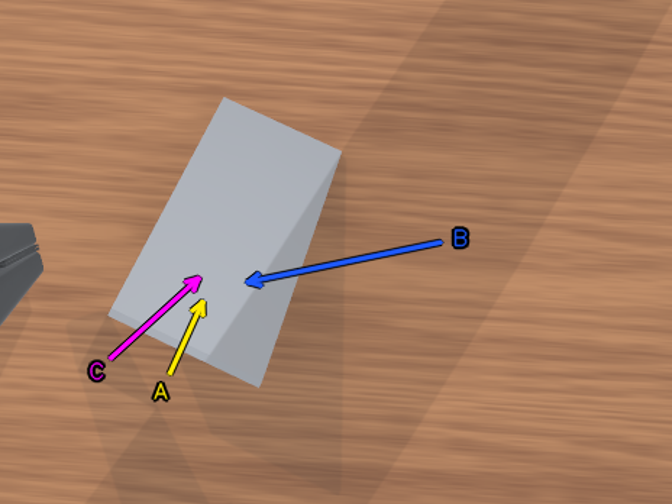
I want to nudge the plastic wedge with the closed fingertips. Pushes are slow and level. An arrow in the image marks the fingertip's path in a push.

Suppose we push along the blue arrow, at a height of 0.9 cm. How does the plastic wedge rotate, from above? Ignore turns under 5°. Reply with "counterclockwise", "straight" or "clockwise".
clockwise
